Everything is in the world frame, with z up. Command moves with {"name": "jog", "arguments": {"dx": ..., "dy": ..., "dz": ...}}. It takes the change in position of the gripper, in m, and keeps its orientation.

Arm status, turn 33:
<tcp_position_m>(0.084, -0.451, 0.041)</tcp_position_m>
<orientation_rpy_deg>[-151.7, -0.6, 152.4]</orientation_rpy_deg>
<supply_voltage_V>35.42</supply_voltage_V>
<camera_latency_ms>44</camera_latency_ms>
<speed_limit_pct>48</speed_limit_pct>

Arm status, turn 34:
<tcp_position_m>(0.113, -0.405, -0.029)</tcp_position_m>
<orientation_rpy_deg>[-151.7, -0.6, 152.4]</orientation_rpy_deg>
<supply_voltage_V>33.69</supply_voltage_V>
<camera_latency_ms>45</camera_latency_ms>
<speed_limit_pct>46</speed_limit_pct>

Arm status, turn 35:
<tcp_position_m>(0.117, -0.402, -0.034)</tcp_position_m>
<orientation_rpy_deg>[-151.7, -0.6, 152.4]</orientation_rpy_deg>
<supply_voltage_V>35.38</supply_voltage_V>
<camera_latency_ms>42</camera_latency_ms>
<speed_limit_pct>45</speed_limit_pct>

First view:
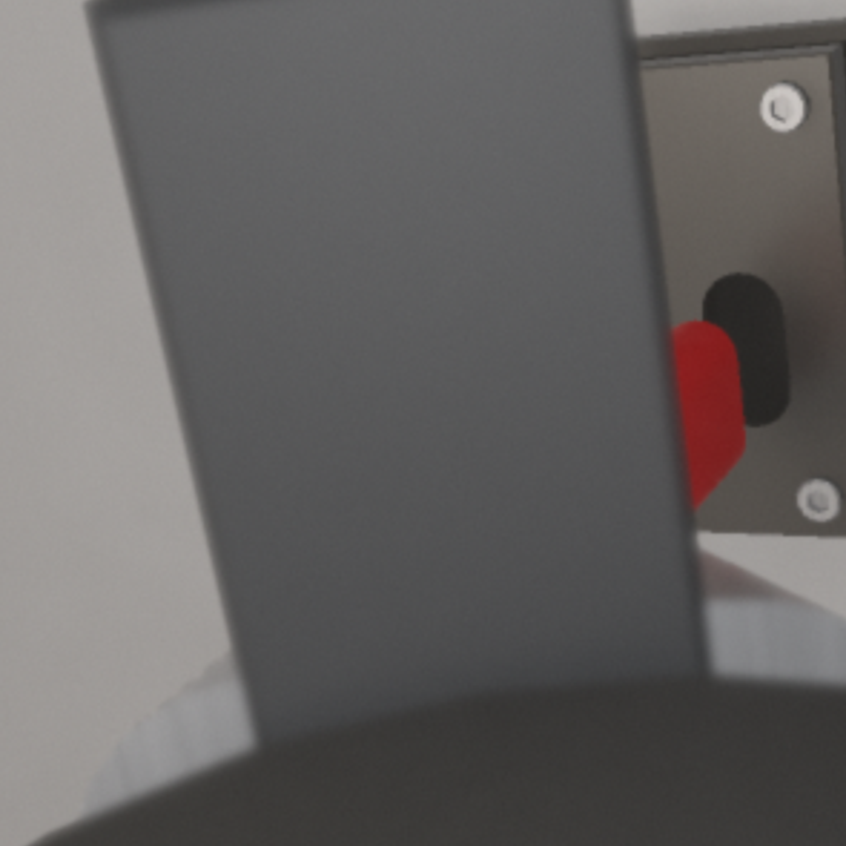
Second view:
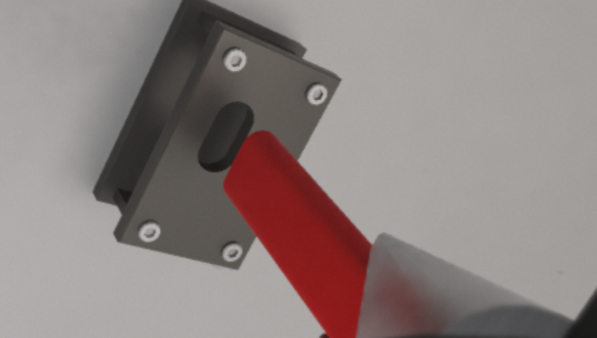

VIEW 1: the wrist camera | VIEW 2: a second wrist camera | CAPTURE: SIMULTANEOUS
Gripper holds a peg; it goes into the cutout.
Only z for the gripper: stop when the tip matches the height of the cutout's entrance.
{"name": "jog", "arguments": {"dx": 0.000, "dy": 0.000, "dz": -0.014}}
